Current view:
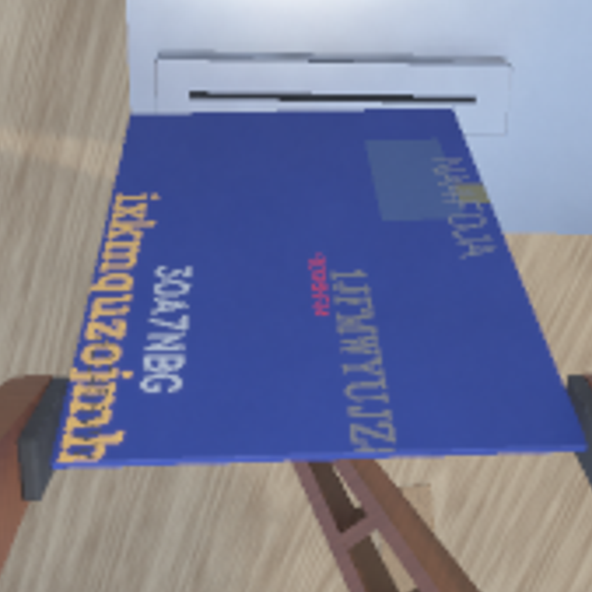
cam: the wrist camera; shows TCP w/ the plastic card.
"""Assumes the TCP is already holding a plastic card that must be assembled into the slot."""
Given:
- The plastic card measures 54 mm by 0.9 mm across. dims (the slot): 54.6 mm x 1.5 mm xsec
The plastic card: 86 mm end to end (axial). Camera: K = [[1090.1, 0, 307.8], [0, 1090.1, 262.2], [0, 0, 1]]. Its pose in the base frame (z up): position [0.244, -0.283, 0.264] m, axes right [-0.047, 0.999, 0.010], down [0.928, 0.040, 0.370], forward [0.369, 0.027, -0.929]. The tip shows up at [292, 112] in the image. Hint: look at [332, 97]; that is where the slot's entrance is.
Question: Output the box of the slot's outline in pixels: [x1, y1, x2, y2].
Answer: [193, 91, 472, 103]

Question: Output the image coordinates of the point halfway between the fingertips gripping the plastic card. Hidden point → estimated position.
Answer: [317, 402]

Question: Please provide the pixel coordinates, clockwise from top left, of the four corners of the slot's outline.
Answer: [193, 91], [472, 96], [471, 103], [193, 99]

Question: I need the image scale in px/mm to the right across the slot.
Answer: 5.3

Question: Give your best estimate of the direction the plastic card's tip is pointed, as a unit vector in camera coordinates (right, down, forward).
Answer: [-0.05, -0.52, 0.85]

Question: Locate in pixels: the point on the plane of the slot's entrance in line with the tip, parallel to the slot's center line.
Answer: [292, 82]

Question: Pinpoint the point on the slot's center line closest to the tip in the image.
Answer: [337, 130]

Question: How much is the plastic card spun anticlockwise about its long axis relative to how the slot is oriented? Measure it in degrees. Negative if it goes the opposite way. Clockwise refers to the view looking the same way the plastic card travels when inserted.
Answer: 1

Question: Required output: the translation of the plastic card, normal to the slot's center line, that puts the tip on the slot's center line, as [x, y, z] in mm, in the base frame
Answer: [2.7, 7.7, 0.0]

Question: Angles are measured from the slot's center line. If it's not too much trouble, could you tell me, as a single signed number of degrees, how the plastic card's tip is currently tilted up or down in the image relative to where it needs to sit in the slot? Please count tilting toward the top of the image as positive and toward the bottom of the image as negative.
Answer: +10°

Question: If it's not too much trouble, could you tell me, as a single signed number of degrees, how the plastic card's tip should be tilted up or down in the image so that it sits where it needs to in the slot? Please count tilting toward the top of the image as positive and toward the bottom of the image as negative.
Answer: -10°

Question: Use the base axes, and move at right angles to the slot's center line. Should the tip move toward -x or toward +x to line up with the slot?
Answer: +x

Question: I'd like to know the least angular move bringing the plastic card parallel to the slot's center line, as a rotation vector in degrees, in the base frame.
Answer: [3, -10, 0]

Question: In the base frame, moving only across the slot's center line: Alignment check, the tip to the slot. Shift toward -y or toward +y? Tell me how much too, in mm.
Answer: +y, 7.7 mm

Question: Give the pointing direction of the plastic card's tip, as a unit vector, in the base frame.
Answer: [-0.17, -0.04, -0.99]

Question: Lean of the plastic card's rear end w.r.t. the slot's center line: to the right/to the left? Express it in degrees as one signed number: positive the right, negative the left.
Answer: 2

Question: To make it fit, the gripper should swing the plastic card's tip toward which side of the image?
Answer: Right

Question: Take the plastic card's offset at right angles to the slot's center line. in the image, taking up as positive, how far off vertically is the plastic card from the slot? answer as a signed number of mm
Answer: +3.0 mm

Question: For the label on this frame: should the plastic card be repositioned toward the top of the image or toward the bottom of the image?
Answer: Bottom
